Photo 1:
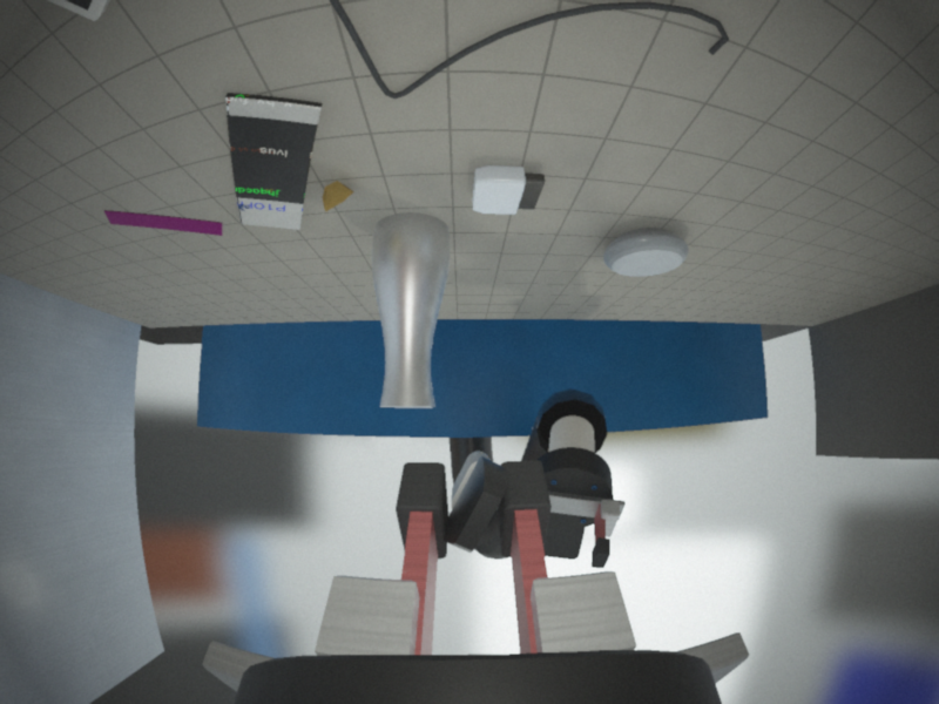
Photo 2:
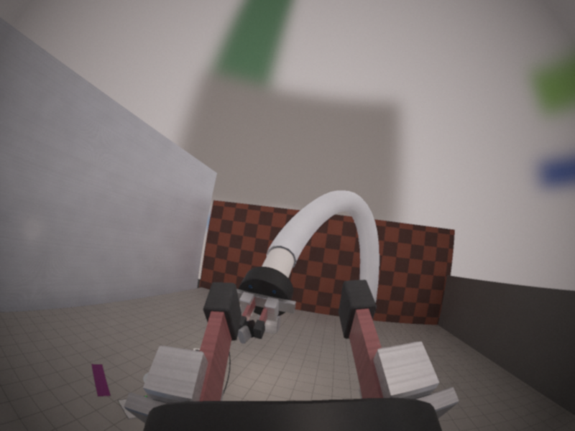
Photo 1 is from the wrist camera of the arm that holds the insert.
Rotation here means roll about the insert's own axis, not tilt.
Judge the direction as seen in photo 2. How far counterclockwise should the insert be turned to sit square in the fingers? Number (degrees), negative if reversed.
-28
